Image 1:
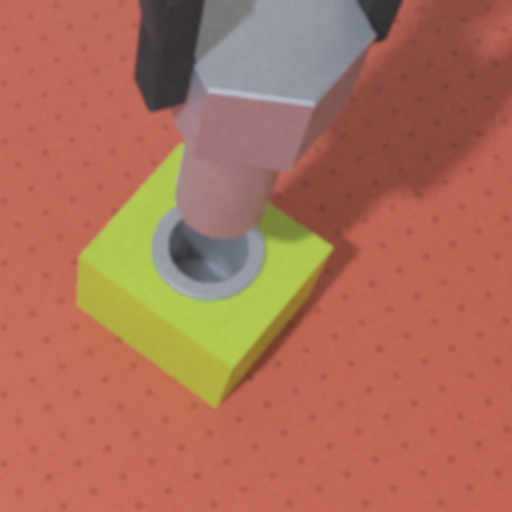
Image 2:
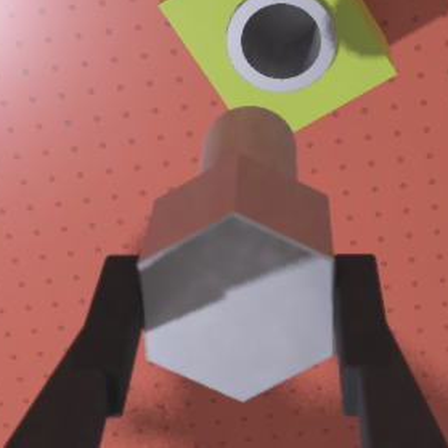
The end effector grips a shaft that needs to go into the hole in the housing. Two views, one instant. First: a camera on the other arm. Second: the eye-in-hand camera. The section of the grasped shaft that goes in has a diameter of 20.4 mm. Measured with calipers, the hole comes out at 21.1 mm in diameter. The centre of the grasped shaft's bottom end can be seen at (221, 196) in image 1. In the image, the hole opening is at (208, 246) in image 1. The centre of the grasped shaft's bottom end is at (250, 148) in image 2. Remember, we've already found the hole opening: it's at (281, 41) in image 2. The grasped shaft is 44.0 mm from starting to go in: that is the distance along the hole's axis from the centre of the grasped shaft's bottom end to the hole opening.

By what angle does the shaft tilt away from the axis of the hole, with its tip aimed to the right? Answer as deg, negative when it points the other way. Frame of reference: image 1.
0.0
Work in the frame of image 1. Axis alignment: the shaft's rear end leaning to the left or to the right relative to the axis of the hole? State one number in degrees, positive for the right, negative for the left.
0.0
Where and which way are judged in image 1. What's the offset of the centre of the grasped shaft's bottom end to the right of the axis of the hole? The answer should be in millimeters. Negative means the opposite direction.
0
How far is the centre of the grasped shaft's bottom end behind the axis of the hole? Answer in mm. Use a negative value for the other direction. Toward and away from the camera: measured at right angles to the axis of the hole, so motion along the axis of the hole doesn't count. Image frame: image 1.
-11
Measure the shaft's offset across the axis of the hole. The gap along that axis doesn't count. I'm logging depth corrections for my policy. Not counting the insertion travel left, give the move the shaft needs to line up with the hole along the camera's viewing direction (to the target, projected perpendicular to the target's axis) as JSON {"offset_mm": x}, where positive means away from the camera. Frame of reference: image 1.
{"offset_mm": 11}
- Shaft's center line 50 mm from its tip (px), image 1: (262, 51)
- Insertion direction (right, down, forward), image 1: [0.02, 0.30, 0.95]
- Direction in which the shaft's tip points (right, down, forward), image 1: [0.02, 0.30, 0.95]
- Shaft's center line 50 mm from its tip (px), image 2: (240, 281)
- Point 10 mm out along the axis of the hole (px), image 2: (281, 55)
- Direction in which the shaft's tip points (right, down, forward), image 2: [0.00, -0.31, 0.95]
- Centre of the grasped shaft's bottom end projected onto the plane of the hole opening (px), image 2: (255, 74)
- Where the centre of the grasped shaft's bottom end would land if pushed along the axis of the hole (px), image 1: (197, 284)
